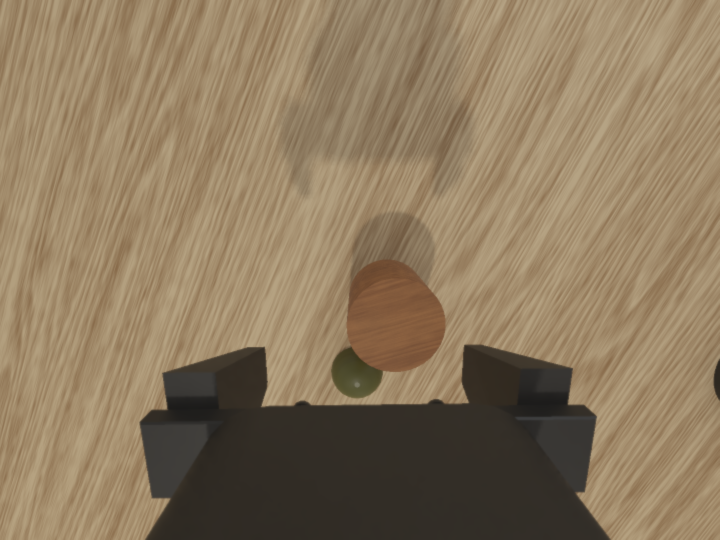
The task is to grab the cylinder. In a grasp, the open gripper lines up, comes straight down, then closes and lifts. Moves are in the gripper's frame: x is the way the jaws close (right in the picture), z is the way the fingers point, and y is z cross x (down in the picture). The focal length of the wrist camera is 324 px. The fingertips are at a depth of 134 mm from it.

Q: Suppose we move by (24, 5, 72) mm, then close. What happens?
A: It's held firmly, and lifts cleanly.
